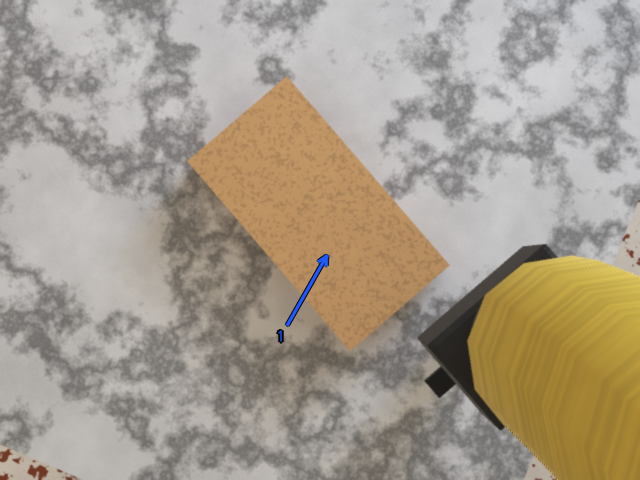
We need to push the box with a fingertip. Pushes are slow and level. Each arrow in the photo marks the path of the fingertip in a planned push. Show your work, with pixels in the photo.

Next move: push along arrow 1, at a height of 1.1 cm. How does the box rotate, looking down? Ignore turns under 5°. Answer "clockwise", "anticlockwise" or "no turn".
Center of mass: (318, 214)
Path: (287, 324) to (326, 256)
Looking along the push, its line passes 1.6 cm right of the center of mass.
Pushing on the right turns it counterclockwise.
Answer: anticlockwise
